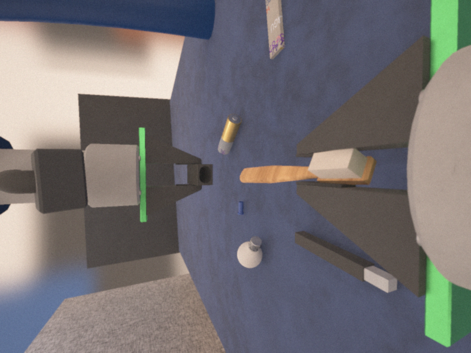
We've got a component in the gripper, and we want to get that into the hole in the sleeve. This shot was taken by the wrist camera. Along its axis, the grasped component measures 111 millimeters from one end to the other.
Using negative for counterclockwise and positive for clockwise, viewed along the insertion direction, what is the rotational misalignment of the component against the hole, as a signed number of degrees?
+27°
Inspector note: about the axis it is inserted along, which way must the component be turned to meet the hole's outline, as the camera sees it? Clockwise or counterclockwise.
counterclockwise
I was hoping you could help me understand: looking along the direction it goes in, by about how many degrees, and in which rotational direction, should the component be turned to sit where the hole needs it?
27° counterclockwise
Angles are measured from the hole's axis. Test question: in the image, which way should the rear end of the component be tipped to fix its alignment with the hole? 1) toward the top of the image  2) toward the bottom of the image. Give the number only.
2
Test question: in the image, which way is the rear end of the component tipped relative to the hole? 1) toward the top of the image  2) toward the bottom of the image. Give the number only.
1
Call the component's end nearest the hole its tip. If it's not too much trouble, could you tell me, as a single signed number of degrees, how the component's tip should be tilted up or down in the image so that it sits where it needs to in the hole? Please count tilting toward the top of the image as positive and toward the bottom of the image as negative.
+2°
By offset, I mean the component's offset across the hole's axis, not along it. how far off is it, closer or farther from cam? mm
farther, 13.4 mm
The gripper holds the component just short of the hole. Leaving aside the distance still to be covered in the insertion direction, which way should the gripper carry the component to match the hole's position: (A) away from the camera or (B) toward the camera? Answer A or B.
B
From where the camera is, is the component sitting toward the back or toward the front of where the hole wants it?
back
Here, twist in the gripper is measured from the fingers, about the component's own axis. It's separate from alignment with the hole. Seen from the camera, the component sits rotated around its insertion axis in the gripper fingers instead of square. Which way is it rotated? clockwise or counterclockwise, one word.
clockwise
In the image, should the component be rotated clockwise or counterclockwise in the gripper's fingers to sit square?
counterclockwise
